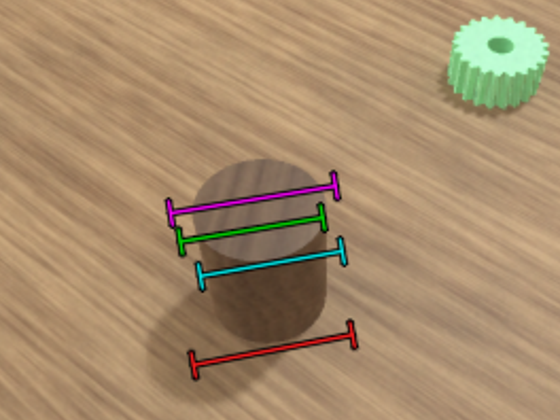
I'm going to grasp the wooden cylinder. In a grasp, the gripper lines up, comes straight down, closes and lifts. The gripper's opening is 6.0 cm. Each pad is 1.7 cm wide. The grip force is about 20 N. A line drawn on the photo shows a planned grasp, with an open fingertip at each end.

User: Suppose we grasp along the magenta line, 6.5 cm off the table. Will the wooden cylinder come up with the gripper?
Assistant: No
